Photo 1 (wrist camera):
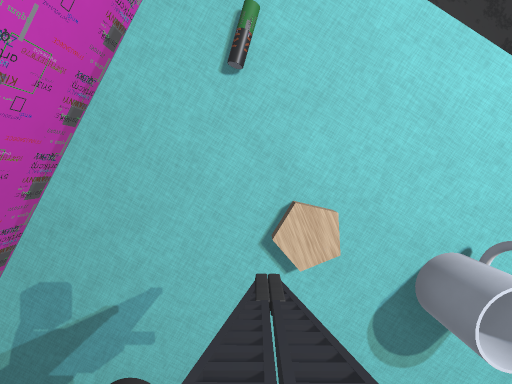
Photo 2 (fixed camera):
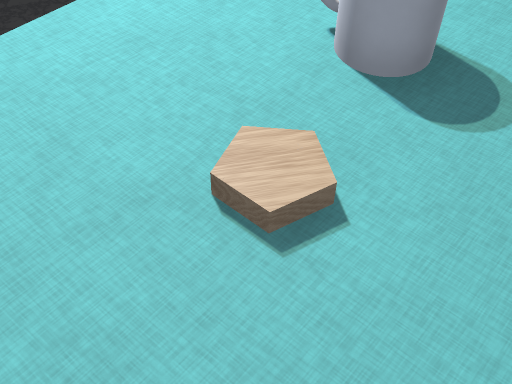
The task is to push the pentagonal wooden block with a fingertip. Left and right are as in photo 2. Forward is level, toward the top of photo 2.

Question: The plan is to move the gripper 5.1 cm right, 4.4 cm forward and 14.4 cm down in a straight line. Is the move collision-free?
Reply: Yes
